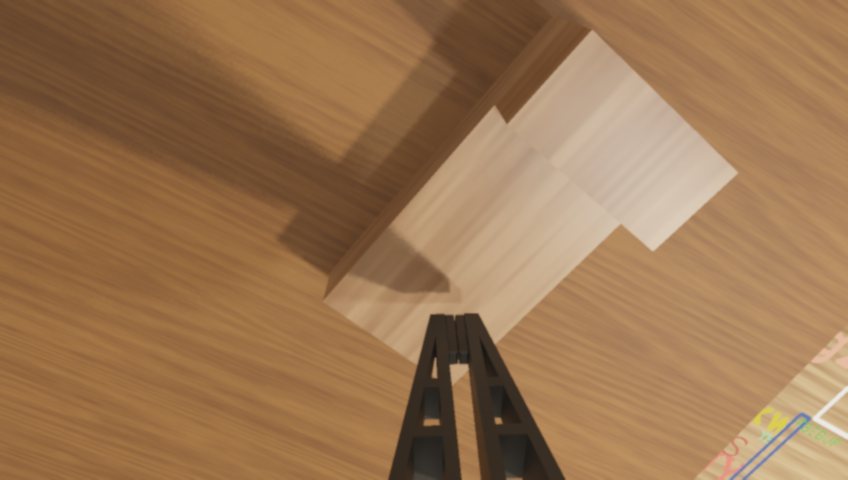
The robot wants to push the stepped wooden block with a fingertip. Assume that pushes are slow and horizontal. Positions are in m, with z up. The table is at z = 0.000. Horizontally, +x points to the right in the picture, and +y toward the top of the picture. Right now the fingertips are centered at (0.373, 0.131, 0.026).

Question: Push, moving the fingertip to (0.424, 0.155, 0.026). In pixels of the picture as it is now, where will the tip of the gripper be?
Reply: (668, 232)

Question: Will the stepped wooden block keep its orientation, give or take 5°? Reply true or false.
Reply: true
